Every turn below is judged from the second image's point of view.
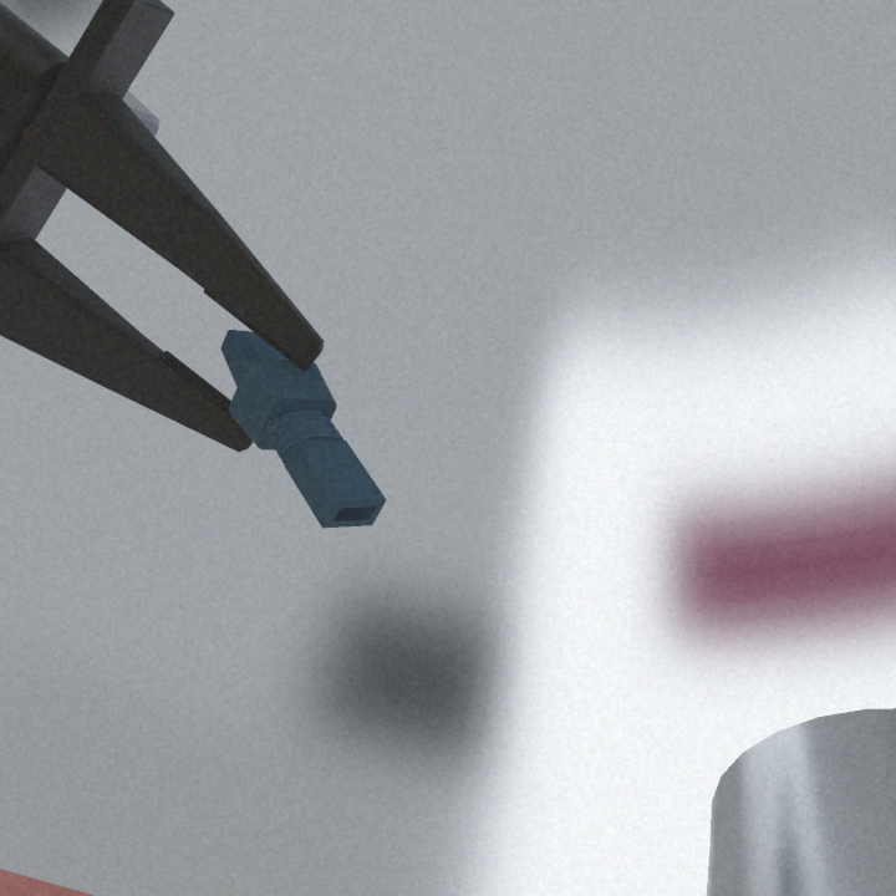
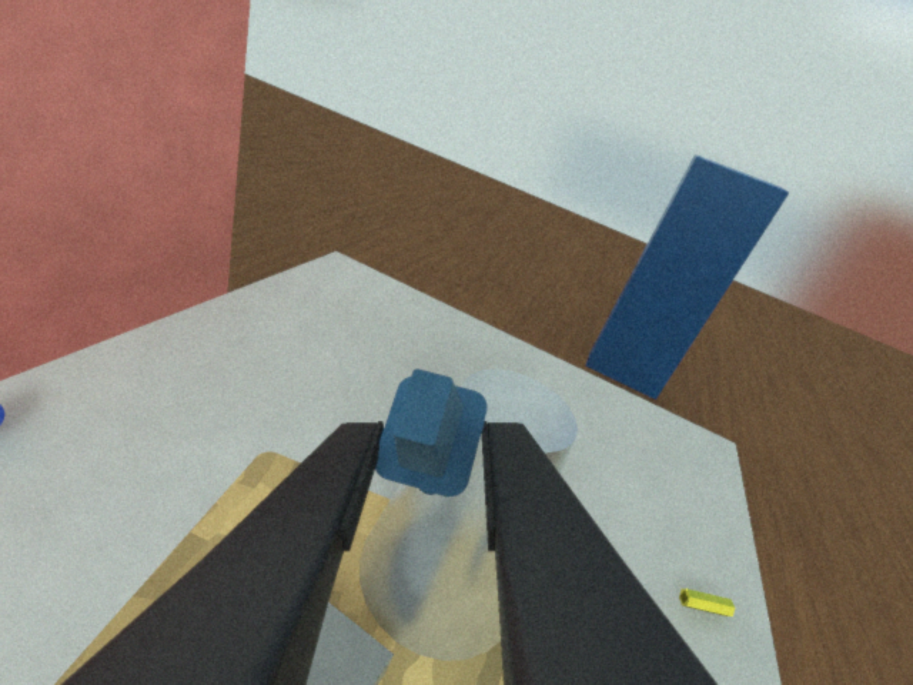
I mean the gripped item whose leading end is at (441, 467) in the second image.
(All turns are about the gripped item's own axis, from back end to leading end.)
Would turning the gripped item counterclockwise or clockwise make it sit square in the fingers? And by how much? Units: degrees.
15° counterclockwise
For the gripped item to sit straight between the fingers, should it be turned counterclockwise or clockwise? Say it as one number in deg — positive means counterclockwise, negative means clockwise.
15
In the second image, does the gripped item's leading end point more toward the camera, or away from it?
Away
